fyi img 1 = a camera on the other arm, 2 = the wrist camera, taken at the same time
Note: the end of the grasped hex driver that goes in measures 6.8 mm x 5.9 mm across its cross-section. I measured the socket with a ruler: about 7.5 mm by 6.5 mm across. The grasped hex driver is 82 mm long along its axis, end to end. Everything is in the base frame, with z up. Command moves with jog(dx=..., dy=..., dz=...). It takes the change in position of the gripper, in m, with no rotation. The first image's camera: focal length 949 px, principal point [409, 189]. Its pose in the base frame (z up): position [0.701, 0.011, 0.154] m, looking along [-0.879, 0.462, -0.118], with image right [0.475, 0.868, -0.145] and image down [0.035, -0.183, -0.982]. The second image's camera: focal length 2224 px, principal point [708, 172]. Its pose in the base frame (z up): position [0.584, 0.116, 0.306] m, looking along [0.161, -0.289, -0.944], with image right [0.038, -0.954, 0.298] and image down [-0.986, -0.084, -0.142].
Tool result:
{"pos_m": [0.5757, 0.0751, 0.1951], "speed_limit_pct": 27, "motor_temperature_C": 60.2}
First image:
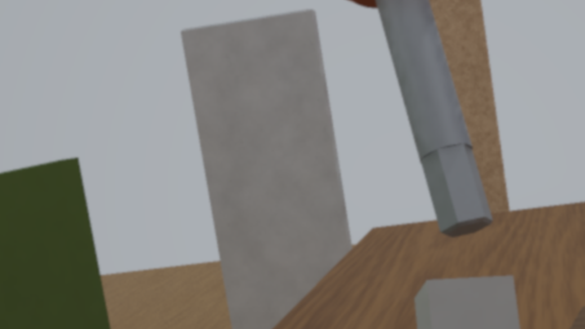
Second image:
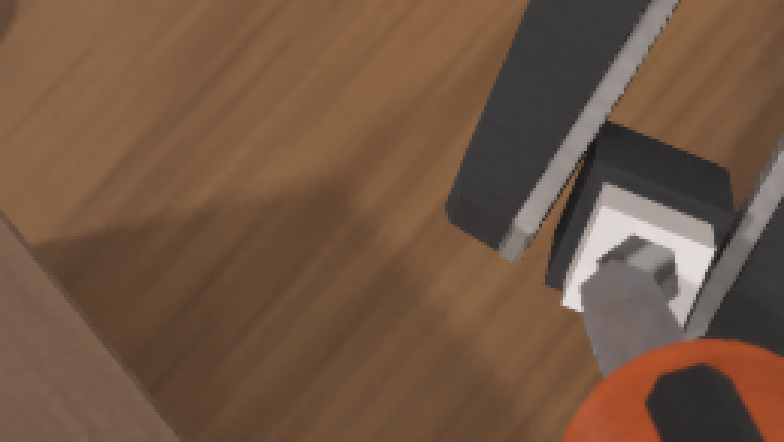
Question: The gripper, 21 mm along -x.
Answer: jog(dx=-0.0210, dy=0.0000, dz=0.0000)
